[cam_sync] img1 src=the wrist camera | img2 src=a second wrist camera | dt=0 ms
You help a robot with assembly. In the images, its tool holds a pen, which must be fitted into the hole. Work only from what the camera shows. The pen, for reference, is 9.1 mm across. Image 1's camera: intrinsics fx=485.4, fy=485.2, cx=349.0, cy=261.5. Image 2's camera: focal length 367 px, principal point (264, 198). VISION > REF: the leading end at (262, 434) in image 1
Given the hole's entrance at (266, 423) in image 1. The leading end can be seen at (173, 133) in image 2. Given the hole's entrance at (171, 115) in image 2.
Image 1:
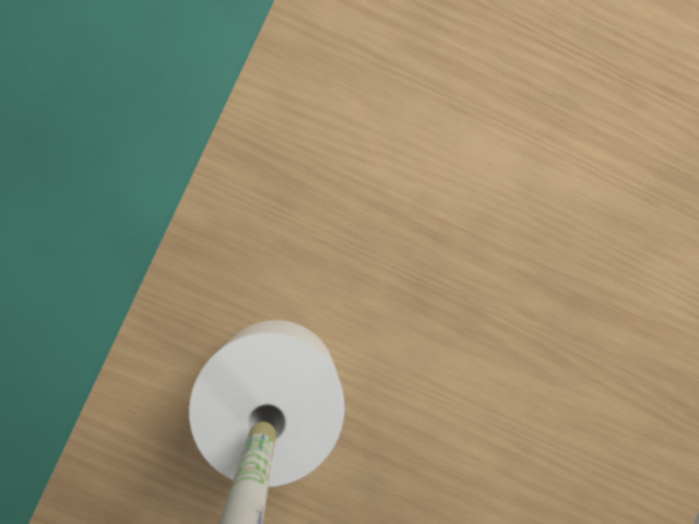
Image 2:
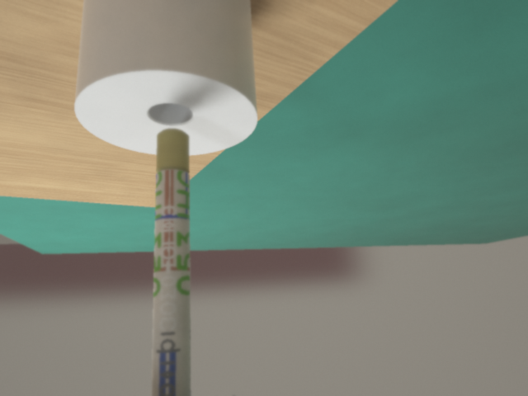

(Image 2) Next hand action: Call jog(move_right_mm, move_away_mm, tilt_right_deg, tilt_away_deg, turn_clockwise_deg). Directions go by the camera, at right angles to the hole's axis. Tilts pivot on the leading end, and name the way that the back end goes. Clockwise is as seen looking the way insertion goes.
jog(-0.6, 1.7, 0, 0, 0)

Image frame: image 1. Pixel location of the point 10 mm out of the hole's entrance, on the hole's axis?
(264, 432)

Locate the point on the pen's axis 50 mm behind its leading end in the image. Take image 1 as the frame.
(245, 507)

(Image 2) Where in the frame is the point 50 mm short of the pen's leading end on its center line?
(171, 315)

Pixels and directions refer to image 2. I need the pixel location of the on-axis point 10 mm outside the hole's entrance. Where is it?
(170, 146)

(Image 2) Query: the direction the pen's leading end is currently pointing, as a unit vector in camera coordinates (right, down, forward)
[-0.06, -0.96, 0.27]

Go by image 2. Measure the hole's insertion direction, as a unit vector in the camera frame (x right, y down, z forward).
[-0.06, -0.96, 0.27]

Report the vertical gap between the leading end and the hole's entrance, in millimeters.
7 mm

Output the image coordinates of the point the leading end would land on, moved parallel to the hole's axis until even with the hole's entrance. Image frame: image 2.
(173, 112)

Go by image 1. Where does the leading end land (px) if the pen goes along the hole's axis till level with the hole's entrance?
(264, 428)
